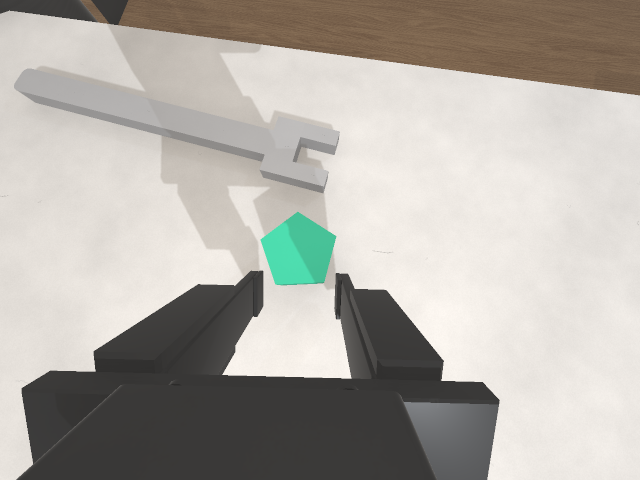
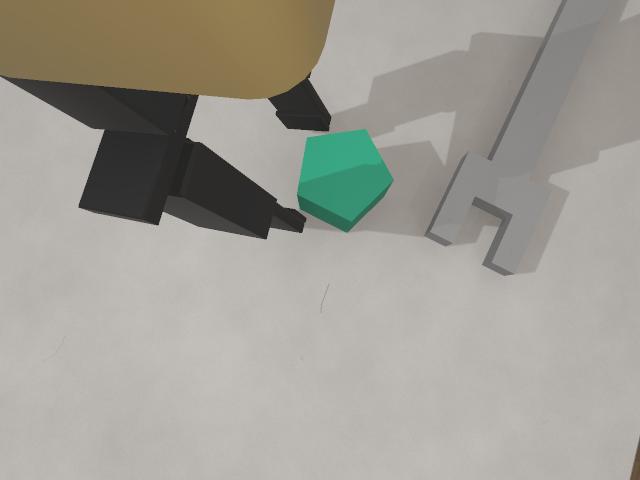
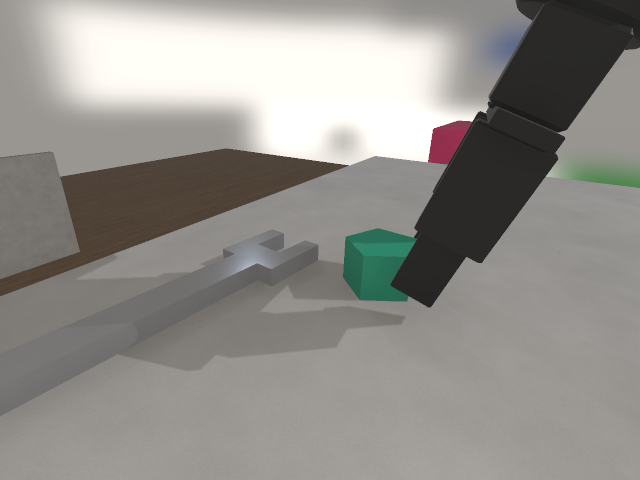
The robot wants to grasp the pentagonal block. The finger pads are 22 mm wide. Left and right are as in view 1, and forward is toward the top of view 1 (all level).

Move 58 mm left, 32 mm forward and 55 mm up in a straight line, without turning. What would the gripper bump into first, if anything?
The pentagonal block
